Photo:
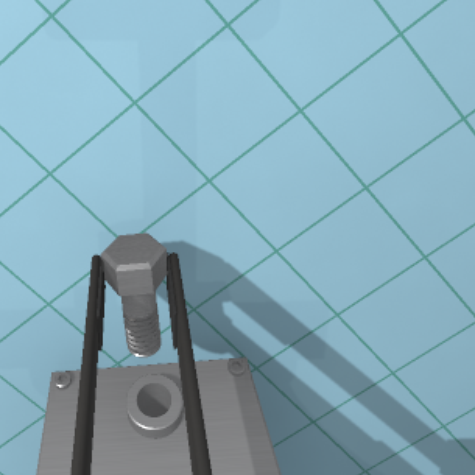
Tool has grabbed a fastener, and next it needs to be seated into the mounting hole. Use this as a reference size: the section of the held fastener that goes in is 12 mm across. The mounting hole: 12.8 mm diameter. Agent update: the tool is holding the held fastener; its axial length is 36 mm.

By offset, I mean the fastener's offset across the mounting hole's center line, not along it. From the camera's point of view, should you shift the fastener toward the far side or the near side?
The far side
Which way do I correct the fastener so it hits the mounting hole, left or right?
right
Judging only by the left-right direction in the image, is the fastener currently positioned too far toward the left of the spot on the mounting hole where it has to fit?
Yes
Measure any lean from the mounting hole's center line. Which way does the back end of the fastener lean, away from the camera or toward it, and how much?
Away from the camera, 5 degrees.
